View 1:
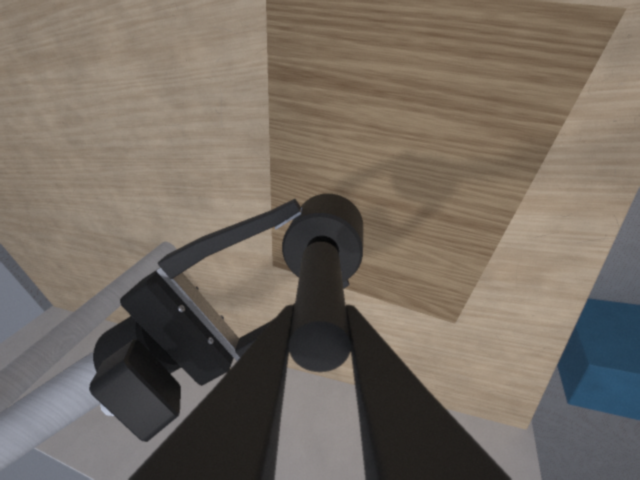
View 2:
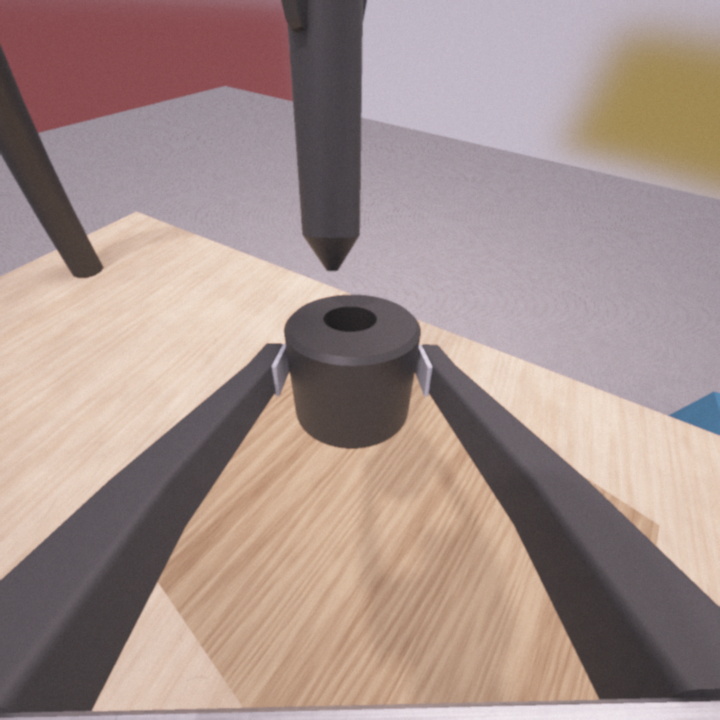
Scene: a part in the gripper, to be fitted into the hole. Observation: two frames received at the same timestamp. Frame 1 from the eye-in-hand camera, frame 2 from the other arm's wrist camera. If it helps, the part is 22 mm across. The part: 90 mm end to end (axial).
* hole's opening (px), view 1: [322, 250]
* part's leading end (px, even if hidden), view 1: [320, 250]
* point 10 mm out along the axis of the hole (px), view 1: [320, 257]
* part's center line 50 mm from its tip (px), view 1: [320, 290]
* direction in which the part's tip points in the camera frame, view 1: [0.01, -0.35, 0.94]
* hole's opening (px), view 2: [350, 318]
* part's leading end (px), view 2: [332, 270]
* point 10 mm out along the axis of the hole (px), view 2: [350, 296]
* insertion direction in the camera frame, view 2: [-0.02, 0.81, 0.59]
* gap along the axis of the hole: 18.5 mm
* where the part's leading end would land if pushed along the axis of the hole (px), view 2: [333, 311]
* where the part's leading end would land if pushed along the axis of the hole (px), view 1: [324, 238]

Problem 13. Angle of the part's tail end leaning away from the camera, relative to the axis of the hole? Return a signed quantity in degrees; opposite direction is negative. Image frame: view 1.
-6

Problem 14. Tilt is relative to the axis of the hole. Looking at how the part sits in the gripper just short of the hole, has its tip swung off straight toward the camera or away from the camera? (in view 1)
Its tip has swung 6° away from the camera.

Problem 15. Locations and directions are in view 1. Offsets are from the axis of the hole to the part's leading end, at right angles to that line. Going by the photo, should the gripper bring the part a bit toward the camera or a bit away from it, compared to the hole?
A bit away from the camera, 9.1 mm.

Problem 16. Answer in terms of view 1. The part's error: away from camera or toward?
Toward the camera.

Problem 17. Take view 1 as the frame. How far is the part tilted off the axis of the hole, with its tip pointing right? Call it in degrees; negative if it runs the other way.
-6

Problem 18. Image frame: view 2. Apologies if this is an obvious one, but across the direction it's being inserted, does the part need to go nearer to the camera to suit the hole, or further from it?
nearer

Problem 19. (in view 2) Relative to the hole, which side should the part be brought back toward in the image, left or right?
Right

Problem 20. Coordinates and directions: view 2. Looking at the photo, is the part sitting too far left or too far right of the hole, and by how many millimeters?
Too far left, 7.0 mm
